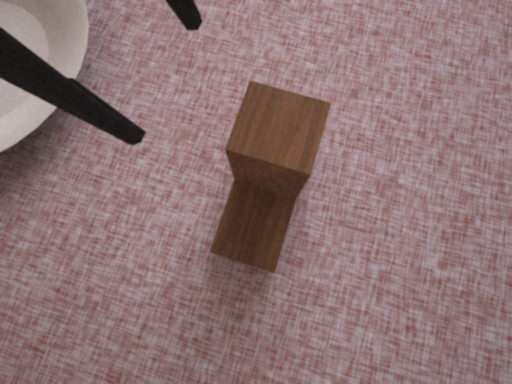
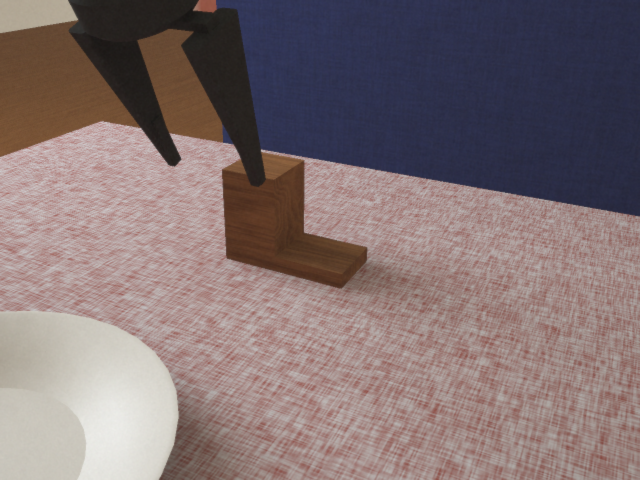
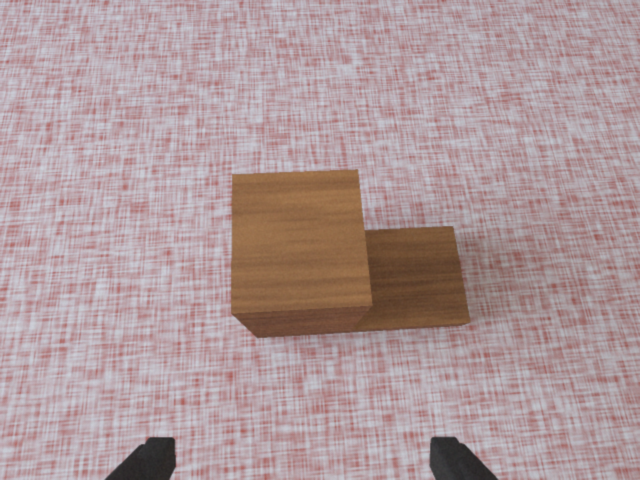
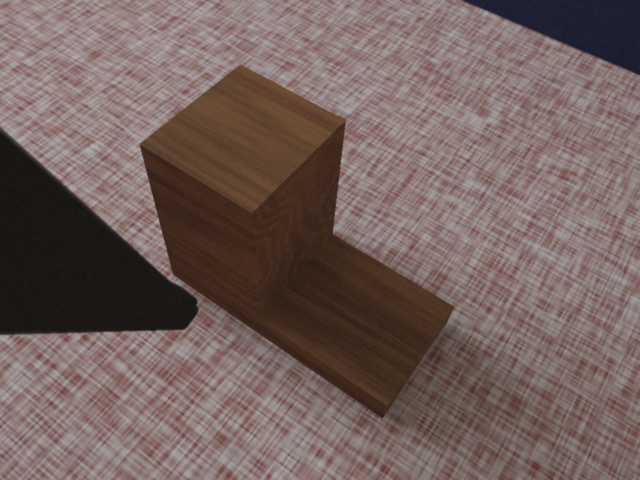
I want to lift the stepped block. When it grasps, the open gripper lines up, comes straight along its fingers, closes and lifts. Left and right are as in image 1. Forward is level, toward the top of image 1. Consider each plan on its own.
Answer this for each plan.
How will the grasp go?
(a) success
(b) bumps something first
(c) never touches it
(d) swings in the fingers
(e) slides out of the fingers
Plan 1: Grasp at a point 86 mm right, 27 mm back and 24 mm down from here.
a
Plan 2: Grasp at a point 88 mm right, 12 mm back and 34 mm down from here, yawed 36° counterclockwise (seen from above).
e
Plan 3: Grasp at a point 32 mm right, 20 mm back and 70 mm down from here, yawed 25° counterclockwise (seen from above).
e
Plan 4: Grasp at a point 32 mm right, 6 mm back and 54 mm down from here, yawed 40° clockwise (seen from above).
e
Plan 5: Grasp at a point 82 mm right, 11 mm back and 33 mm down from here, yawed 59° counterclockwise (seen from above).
b
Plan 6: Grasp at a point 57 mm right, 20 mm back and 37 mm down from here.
a
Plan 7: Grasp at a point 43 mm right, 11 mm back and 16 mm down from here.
a
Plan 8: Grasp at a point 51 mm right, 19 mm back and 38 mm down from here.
a
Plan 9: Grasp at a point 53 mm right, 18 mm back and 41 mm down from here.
a
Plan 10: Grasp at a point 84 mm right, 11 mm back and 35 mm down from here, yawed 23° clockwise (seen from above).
b
